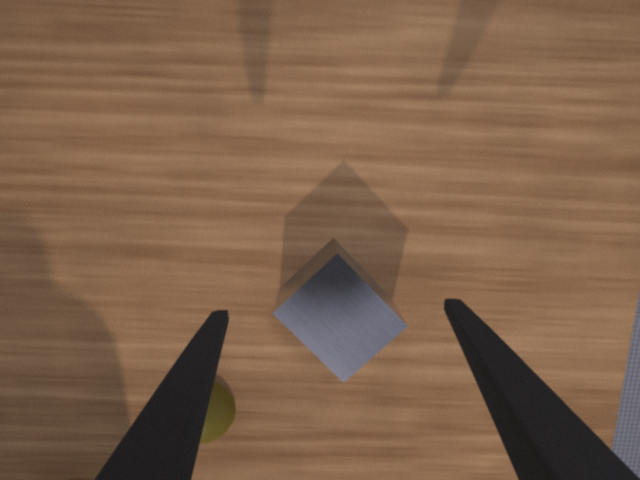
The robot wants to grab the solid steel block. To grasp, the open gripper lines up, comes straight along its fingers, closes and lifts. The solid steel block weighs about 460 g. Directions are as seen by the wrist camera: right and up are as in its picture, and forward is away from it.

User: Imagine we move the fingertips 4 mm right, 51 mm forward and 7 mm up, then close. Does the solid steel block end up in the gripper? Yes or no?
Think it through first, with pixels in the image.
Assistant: Open fingertips: (261, 279) and (420, 271)
Their height above the table: 22 mm
Way in: clear.
The fingers overlap it by 16 mm from their tips.
They meet a corner or a slope.
That's too steep for friction to hold.
Answer: No

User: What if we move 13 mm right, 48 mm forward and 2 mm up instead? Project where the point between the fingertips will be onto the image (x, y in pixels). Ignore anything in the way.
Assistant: (362, 288)

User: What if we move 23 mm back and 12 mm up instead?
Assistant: (339, 280)

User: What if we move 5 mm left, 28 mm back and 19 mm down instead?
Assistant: (320, 399)

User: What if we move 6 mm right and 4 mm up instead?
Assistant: (353, 297)

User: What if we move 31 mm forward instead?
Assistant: (333, 297)

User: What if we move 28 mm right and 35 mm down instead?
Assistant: (422, 417)

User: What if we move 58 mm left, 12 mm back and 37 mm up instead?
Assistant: (146, 192)

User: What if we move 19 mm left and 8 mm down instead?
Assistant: (278, 335)
